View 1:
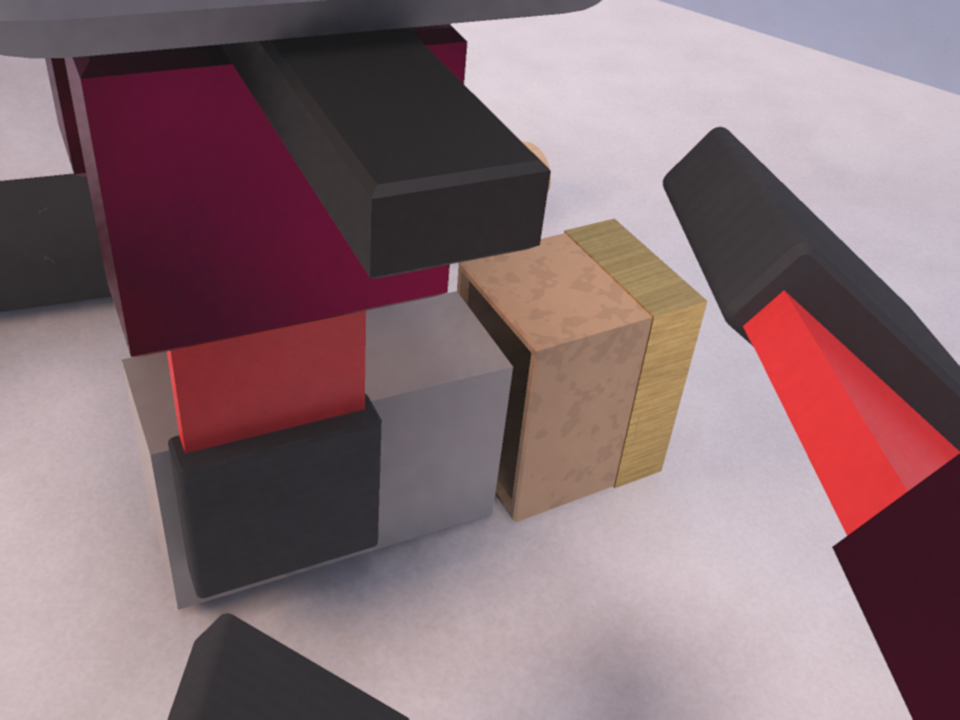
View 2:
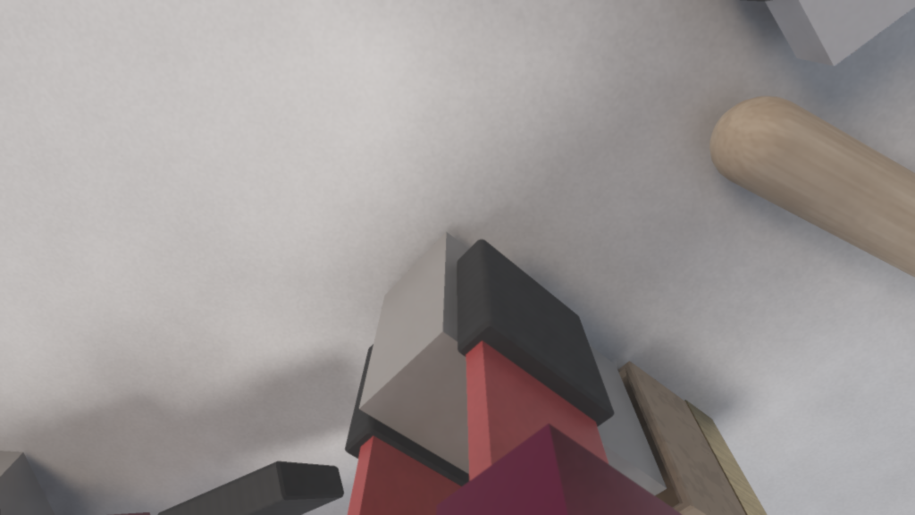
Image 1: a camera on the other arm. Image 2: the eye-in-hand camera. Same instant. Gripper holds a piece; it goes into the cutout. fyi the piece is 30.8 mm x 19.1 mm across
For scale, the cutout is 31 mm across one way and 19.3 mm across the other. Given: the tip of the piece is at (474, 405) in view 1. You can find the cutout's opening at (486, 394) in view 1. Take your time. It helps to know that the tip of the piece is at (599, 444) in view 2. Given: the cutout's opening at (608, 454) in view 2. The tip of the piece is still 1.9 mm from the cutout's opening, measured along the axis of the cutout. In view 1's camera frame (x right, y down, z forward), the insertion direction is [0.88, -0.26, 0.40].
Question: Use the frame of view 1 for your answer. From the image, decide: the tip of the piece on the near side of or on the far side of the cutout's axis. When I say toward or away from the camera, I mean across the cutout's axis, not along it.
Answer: far side
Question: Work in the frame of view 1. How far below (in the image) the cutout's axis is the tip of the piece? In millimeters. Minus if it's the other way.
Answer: 1.1
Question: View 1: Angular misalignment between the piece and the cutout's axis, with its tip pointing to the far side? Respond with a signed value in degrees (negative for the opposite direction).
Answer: -1
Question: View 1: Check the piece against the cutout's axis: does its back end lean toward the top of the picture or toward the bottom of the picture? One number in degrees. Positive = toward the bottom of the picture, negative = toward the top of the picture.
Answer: -3
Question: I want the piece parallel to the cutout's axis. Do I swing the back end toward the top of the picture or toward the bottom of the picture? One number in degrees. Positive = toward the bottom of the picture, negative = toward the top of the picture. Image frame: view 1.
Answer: 3
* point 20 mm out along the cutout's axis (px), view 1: (367, 430)
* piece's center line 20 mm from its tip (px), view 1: (353, 436)
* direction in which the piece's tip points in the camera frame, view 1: [0.90, -0.21, 0.38]
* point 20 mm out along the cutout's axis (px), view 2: (534, 407)
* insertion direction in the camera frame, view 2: [0.78, 0.55, 0.29]
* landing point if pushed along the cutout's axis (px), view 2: (606, 448)
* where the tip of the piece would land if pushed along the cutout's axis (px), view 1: (485, 401)
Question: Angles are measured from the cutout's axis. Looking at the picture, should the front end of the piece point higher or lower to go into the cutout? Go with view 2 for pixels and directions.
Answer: higher
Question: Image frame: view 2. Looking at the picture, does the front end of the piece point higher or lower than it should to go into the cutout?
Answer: lower
